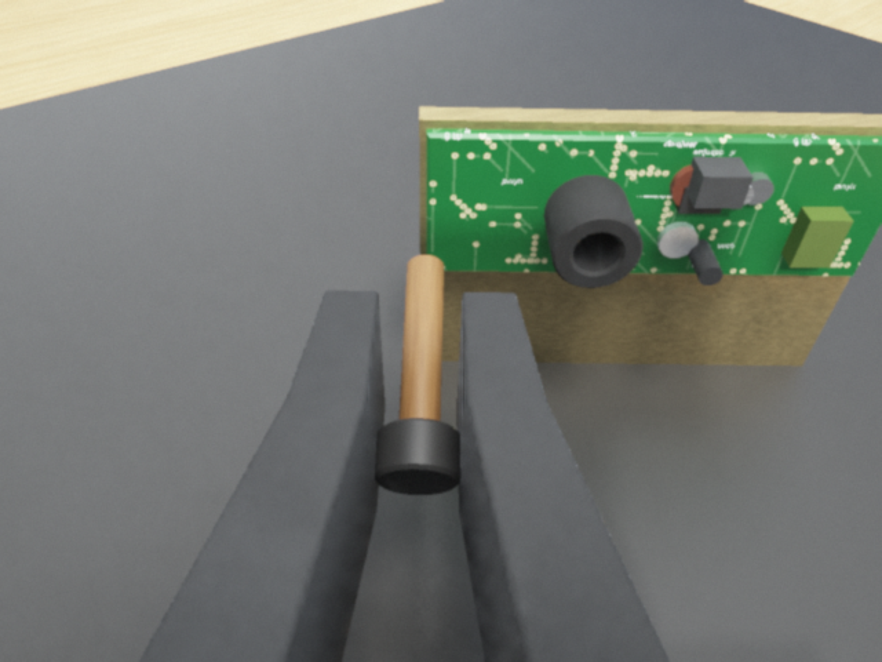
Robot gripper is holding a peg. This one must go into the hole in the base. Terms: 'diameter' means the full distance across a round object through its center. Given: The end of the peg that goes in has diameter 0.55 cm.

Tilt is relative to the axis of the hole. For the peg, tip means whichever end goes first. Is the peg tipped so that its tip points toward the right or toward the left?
Its tip points toward the right.
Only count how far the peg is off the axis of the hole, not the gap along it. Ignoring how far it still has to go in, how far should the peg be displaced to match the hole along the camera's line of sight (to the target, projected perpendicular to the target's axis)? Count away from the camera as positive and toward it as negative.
+6 mm
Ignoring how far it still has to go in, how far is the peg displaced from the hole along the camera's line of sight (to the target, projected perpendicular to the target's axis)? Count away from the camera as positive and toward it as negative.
-6 mm
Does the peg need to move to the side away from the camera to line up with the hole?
Yes
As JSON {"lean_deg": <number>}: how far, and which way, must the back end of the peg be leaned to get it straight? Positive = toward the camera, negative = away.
{"lean_deg": 15}
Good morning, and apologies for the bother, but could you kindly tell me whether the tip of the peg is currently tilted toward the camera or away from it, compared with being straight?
Toward
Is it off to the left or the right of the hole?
left
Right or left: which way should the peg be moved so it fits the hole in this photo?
right
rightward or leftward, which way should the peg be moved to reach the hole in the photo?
rightward
